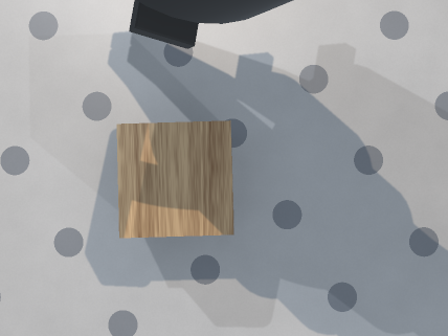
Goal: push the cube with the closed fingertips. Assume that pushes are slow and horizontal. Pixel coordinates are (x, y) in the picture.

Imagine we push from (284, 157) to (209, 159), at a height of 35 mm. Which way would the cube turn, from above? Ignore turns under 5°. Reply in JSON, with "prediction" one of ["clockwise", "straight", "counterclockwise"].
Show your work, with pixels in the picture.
In the picture, it goes mostly left.
The center of mass is at (180, 179).
The push's line passes above the center of mass.
Pushing left, above the center of mass, turns it counterclockwise.
Answer: {"prediction": "counterclockwise"}
